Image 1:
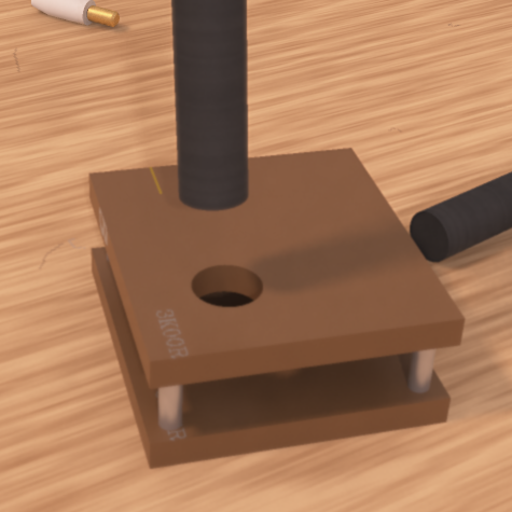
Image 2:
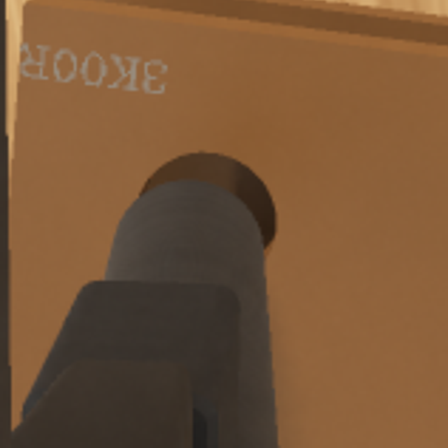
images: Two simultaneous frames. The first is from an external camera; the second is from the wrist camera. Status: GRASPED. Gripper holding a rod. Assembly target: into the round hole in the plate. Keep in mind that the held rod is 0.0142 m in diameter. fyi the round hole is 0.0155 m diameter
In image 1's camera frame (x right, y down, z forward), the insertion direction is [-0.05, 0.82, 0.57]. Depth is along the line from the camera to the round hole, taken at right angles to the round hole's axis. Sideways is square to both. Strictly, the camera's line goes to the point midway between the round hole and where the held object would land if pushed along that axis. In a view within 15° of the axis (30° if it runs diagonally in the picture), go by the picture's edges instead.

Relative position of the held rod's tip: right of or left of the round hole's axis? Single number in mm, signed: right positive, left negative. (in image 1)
-4
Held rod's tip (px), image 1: [213, 195]
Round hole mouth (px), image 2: [205, 221]
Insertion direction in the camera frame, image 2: [0.04, -0.24, 0.97]
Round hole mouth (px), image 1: [227, 285]
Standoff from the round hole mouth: 23 mm
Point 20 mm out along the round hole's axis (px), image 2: [179, 277]
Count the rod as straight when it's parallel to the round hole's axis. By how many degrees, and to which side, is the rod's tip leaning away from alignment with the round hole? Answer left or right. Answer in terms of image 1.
3 degrees, right
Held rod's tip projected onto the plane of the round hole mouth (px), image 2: [217, 191]
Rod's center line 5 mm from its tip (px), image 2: [187, 268]
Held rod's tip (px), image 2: [188, 253]
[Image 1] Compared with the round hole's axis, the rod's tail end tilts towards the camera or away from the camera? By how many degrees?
Away, 6°
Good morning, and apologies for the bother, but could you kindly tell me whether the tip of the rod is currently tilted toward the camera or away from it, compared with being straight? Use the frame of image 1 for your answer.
Toward
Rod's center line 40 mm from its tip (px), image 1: [209, 4]
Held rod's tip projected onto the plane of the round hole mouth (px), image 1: [210, 285]
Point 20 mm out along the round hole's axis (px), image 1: [230, 206]
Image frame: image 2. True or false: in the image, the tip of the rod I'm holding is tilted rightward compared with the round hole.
False
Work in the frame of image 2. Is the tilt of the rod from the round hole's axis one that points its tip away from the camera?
Yes
